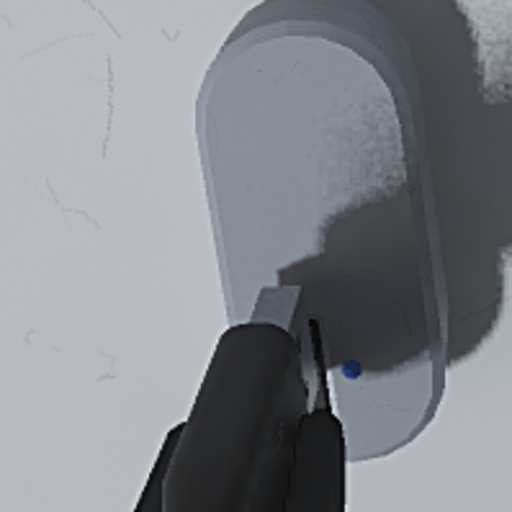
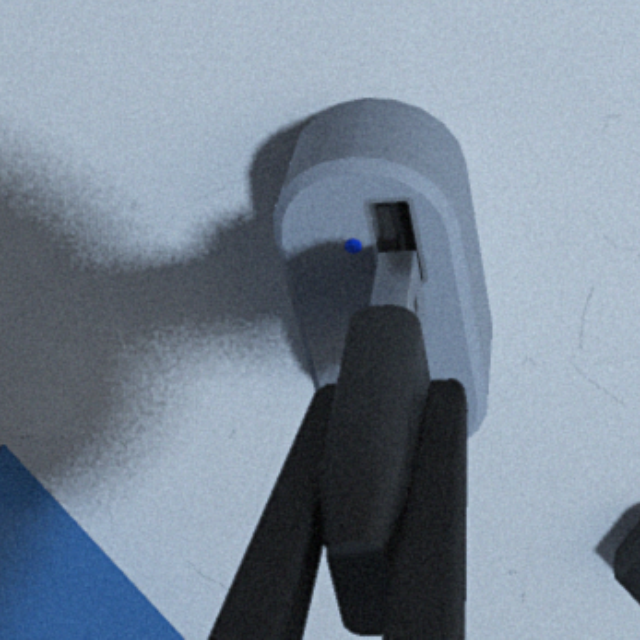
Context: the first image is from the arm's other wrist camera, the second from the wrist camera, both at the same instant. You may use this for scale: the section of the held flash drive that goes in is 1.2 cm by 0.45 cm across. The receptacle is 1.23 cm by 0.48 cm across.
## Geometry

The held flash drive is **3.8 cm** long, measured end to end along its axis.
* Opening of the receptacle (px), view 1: (303, 372)
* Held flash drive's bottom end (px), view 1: (290, 337)
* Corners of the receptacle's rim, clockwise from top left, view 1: (273, 321), (317, 318), (334, 422), (290, 425)
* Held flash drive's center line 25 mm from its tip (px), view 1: (240, 500)
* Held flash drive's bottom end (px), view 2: (404, 289)
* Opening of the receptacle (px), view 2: (396, 242)
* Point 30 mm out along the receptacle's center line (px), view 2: (356, 459)
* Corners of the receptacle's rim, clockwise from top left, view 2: (368, 202), (408, 200), (423, 280), (384, 282)
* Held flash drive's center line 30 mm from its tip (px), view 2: (374, 511)
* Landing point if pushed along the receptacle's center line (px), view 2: (406, 276)
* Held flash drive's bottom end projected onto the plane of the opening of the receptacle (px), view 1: (292, 326)

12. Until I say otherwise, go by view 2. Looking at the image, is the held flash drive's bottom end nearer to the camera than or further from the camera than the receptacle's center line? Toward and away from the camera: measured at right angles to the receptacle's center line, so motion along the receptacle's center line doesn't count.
Further

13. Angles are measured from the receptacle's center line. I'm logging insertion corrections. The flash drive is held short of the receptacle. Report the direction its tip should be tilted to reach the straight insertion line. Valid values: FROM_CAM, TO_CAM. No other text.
TO_CAM

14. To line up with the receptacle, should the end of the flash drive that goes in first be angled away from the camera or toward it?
toward

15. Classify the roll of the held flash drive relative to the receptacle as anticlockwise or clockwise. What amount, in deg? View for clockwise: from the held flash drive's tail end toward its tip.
Clockwise, 0.5°
